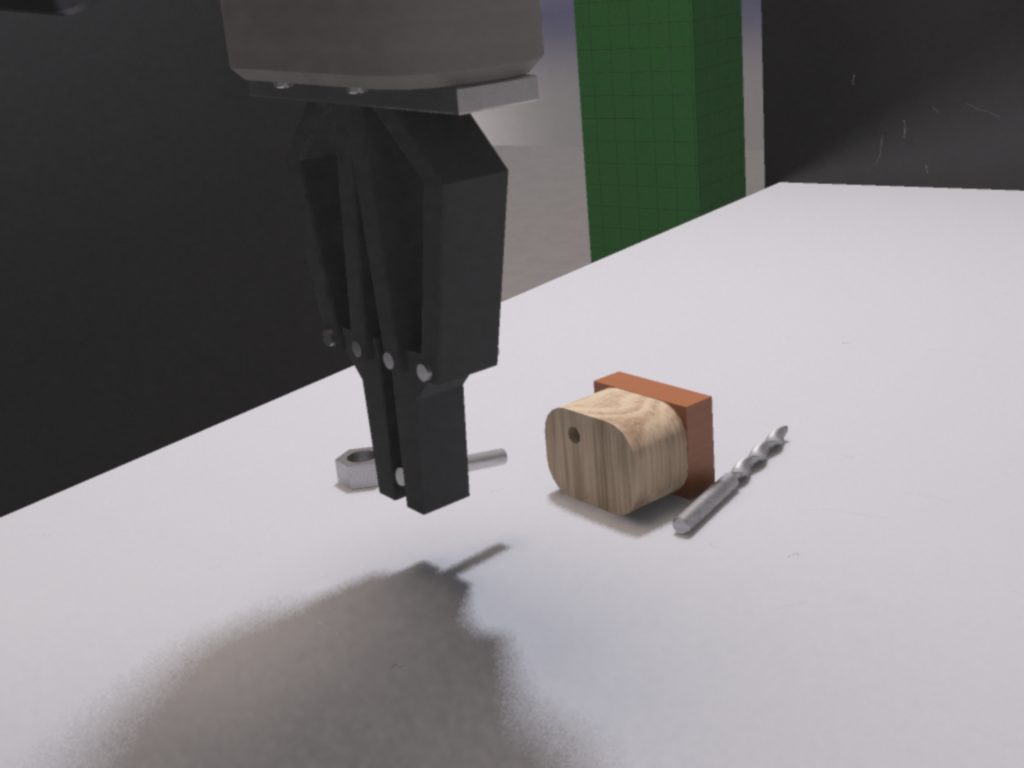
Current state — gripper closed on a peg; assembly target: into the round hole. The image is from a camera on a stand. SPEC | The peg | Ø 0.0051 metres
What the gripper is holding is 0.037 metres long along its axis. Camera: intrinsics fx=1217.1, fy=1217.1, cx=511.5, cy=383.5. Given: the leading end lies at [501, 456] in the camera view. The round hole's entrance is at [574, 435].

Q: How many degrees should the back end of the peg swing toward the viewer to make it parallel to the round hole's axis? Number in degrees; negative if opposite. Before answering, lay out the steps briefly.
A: If it were straight, the peg would be seen about 56° from end-on
It's seen about 50° from end-on
Its back end leans 56 - 50 = 6° toward the viewer, so its leading end points away from the viewer
Answer: -6
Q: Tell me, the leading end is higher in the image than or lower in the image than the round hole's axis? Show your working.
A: Leading end at [501, 456], round hole at [574, 435]
Gap along the axis ≈ 28.1 mm
Pushed straight in, it lands at [571, 428]
Its miss has a component of 6.9 px toward the top of the picture
Scale that way ≈ 3.22 px/mm
Offset = 6.9 / 3.22 = 2.1 mm
Answer: higher
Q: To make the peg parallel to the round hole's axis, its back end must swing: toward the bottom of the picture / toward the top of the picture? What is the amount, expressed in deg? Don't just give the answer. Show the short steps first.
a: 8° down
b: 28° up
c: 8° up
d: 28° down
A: Leading end at [501, 456]
30 mm back along its center line: [421, 472]
If it were straight, that would be at [420, 489]
The difference has a component of 14.7 px toward the top of the picture
At about 3.55 px/mm, that's 14.7 / 3.55 = 4.1 mm
Its back end leans asin(4.1 / 30) = 8° that way, so its leading end points toward the bottom of the picture
Answer: a
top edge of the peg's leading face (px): [499, 448]
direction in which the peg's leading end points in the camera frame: [0.75, -0.11, 0.65]
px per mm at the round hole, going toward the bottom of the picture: 3.2
